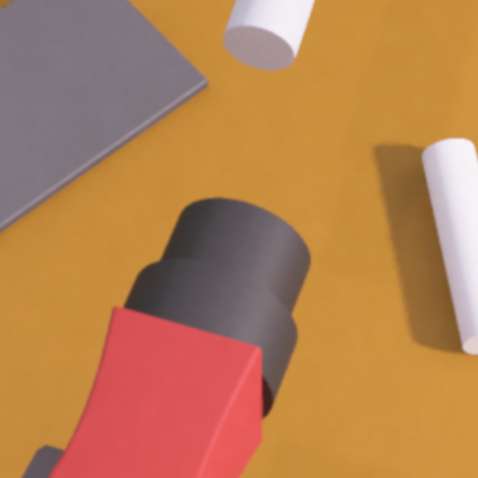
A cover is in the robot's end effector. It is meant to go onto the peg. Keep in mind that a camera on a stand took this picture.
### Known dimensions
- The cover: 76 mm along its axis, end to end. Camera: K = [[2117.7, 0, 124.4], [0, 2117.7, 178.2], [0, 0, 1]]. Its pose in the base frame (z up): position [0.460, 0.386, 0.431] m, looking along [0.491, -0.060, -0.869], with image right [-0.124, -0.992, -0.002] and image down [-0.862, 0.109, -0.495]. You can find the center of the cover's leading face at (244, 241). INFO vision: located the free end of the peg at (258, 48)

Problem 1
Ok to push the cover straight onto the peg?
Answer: Not yet. Swing the cover's tail end 4 degrees to the right and 5 degrees further from the camera, pivoting on its leading end. Shift the cover 9 mm to the left. Then push it straight on.

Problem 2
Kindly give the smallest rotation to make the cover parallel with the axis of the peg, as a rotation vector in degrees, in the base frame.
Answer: [-2, -5, 3]

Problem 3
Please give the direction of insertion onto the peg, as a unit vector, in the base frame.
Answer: [0.91, -0.42, 0.00]

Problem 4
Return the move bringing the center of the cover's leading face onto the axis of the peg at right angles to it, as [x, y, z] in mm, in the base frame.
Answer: [3.9, 8.4, 1.4]

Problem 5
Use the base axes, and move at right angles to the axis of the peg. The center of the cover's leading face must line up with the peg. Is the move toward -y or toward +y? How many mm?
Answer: +y, 8 mm
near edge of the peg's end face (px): (264, 28)
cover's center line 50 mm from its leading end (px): (154, 461)
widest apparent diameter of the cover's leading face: 140 px
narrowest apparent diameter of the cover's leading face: 75 px
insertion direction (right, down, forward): [0.30, -0.83, 0.47]
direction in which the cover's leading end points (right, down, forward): [0.35, -0.76, 0.54]
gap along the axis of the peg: 42 mm
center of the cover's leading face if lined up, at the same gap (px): (198, 224)
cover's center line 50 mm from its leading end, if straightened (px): (167, 476)
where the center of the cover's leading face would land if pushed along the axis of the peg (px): (302, 63)
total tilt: 6 degrees
